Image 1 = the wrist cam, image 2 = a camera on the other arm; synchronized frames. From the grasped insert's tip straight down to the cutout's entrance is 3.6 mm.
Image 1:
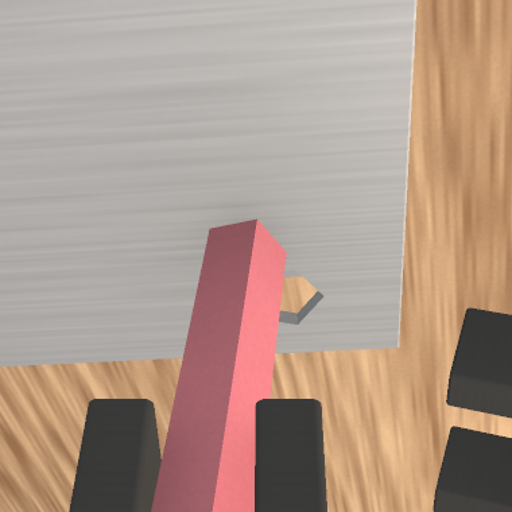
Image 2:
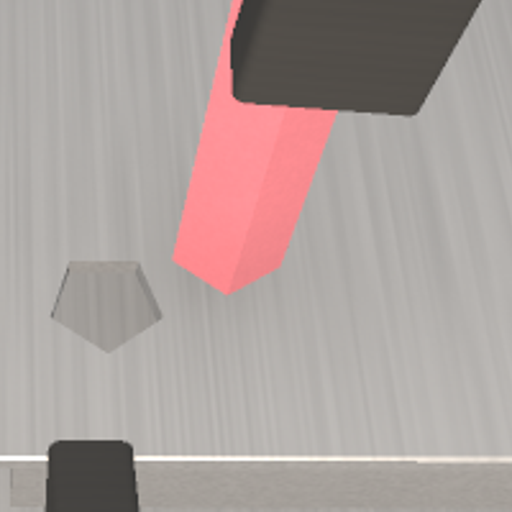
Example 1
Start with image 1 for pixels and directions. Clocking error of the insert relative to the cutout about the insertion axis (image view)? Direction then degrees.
CW 4 deg
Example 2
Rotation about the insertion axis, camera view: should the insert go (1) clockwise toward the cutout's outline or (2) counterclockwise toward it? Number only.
2
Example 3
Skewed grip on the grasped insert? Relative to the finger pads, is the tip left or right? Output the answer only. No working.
Right
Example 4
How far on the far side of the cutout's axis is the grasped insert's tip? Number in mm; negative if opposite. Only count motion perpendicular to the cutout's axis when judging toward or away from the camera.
-15.7
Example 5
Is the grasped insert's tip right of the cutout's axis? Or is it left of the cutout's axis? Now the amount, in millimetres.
Left, 7.3 mm
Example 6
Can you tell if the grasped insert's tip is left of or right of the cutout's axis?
Left
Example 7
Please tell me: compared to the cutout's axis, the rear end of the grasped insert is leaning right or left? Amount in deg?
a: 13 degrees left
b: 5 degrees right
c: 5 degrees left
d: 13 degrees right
c
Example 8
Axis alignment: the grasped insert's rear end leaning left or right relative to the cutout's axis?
Left
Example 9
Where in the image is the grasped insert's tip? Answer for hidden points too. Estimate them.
(244, 249)
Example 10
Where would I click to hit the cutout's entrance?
(283, 298)
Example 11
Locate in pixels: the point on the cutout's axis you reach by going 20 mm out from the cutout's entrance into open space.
(284, 375)
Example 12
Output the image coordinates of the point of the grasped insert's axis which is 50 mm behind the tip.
(207, 478)
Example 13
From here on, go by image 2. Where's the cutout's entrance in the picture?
(106, 301)
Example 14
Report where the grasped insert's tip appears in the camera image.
(225, 249)
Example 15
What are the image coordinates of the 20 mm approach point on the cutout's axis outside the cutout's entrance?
(121, 219)
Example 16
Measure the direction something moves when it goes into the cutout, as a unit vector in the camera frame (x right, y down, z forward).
[0.00, 0.44, 0.90]
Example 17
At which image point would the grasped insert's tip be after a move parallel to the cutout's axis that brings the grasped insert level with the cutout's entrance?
(220, 263)
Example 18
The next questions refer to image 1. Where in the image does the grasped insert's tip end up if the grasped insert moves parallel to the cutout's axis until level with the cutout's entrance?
(244, 236)
